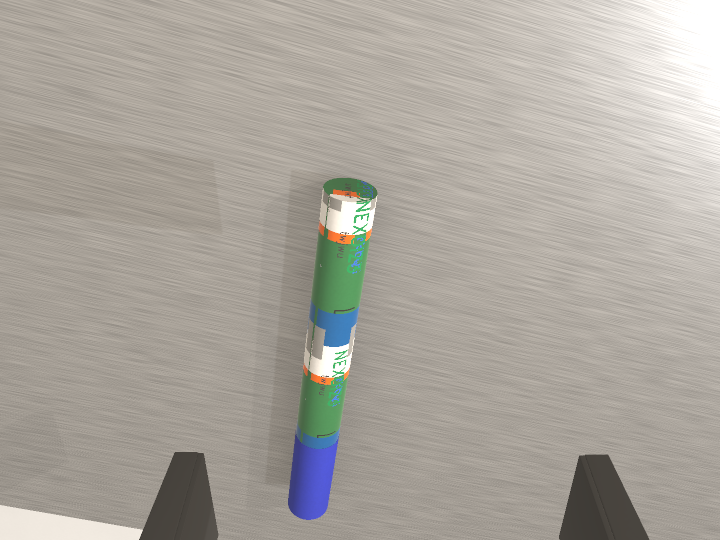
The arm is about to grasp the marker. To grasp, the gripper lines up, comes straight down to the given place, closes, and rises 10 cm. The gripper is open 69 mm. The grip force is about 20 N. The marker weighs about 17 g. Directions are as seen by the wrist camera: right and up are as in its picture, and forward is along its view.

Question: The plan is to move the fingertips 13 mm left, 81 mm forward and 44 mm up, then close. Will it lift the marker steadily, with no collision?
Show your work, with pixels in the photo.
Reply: Open fingertips: (227, 268) and (447, 269)
Their height above the table: 8 mm
Way in: clear.
The fingers overlap it by 8 mm from their tips.
Width at the pads: 18 mm
Once gripped, the pads press on it about 5° from head-on.
Weight: about 17 g
Center of mass: (325, 372), 43 mm horizontally from the middle of where it's gripped
The pads can hold that.
Answer: Yes

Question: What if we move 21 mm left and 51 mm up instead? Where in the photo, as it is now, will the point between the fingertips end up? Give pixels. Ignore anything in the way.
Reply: (281, 233)

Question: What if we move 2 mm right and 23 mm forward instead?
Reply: (395, 462)

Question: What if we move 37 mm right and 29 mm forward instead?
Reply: (541, 455)

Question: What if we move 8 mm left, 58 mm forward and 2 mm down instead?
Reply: (350, 432)

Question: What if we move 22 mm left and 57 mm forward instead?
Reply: (301, 427)

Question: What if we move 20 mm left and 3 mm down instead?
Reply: (288, 510)

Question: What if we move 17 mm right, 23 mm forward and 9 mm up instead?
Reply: (457, 421)

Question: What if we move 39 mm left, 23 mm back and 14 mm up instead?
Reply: (153, 458)
